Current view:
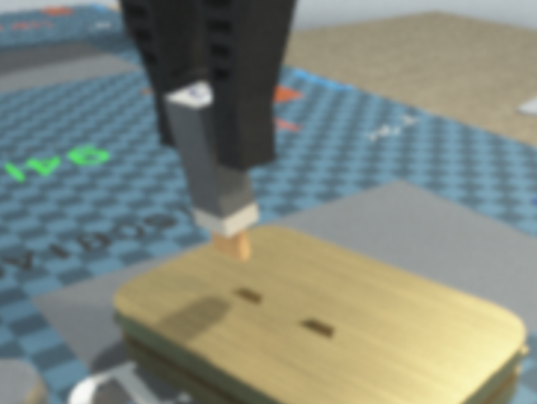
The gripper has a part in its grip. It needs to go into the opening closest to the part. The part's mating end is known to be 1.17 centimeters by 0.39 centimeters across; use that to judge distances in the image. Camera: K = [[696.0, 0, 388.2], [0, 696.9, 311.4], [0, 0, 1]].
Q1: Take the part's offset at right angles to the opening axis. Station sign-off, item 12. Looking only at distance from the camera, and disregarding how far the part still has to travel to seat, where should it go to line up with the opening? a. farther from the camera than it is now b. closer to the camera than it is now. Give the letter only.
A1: b

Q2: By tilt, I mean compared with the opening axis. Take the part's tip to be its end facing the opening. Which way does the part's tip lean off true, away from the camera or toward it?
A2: Away

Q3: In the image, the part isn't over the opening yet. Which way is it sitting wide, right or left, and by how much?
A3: Left, 2 mm

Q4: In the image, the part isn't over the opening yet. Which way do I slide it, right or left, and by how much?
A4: Right, 2 mm

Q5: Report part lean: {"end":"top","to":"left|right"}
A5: {"end":"top","to":"left"}

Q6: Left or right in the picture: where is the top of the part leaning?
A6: Left

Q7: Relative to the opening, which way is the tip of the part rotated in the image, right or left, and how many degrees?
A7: Right, 5 degrees
